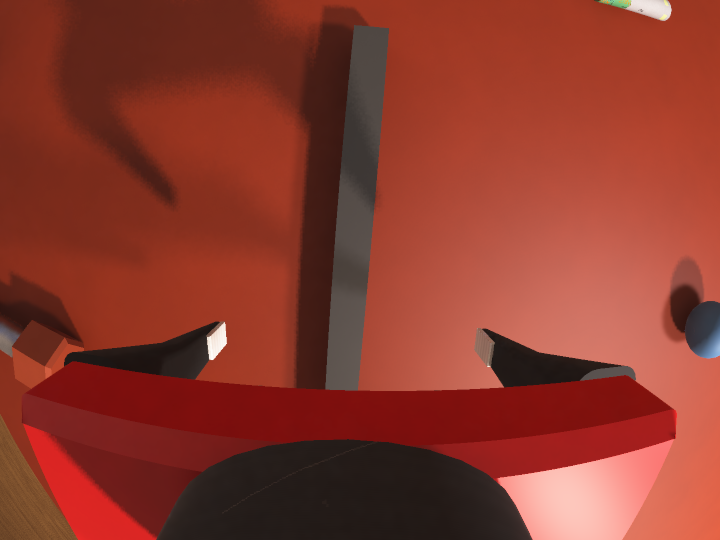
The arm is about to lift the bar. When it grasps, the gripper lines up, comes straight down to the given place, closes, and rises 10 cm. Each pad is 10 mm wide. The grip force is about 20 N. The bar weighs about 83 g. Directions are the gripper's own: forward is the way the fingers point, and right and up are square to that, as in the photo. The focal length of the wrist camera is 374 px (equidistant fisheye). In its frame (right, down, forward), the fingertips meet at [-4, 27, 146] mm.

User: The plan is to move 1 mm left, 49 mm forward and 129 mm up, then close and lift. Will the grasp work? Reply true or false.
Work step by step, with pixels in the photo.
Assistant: Open fingertips: [259, 57] and [454, 63]
Their height above the table: 7 mm
Way in: clear.
The fingers overlap it by 15 mm from their tips.
Width at the pads: 16 mm
Once gripped, the pads press on it head-on.
Weight: about 83 g
Center of mass: [350, 269], 111 mm horizontally from the middle of where it's gripped
The pads can hold that.
Answer: true

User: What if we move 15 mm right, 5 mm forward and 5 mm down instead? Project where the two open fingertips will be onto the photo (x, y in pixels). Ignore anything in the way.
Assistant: [263, 342] and [501, 345]

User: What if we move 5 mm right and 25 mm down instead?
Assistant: [242, 387] and [478, 392]
